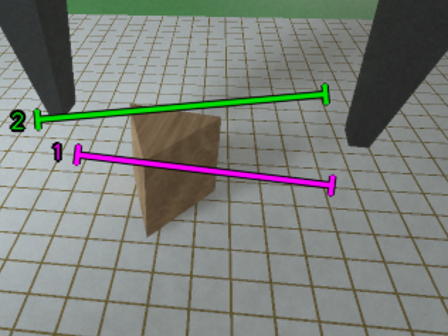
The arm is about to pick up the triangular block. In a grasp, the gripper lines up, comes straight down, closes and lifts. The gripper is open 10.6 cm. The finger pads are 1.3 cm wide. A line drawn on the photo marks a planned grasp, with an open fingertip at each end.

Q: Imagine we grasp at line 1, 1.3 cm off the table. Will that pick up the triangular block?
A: Yes
